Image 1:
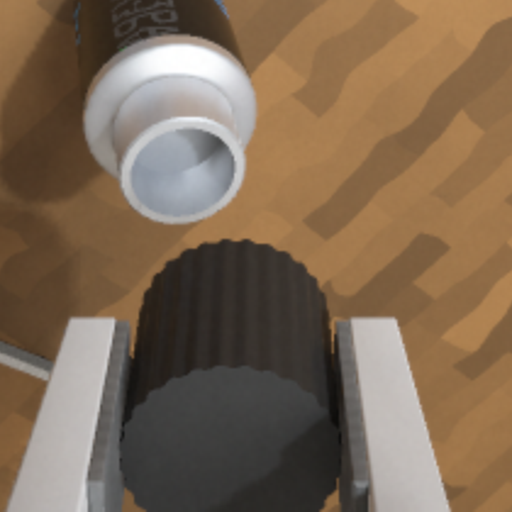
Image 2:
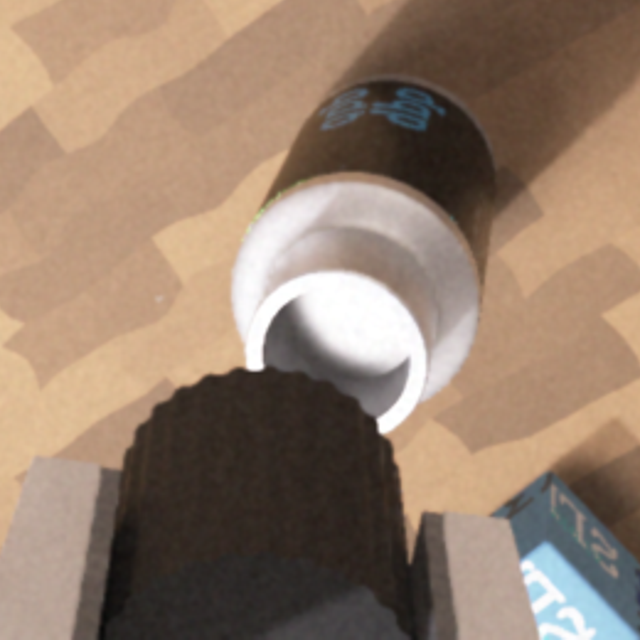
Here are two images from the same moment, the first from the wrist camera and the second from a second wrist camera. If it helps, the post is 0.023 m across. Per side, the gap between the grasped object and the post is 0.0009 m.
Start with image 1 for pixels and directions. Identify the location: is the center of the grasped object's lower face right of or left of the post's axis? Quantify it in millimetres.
3 mm right

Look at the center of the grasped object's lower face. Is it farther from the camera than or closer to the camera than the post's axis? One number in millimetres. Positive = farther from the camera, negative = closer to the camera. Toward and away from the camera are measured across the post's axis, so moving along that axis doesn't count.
3

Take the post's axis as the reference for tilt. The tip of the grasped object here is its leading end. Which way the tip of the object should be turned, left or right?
It should be turned to the left.

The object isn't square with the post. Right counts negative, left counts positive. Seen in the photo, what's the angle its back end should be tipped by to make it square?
-9.5°

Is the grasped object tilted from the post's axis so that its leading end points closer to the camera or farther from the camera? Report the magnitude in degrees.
7.4° farther

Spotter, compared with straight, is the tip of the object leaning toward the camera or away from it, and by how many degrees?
Away from the camera, 7.4°
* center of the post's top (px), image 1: (183, 173)
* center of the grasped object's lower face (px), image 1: (234, 320)
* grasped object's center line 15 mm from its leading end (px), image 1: (232, 391)
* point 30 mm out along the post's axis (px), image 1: (207, 288)
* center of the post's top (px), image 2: (335, 358)
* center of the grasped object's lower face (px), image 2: (260, 487)
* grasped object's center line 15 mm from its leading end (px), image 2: (257, 590)
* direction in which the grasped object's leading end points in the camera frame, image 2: [0.00, -0.30, 0.95]
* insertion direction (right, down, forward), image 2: [0.17, -0.18, 0.97]
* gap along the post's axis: 35 mm
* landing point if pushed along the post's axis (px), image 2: (313, 337)
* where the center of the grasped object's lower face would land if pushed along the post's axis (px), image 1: (201, 180)

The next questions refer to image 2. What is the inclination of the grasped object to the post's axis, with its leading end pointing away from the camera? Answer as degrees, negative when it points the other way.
-4.3
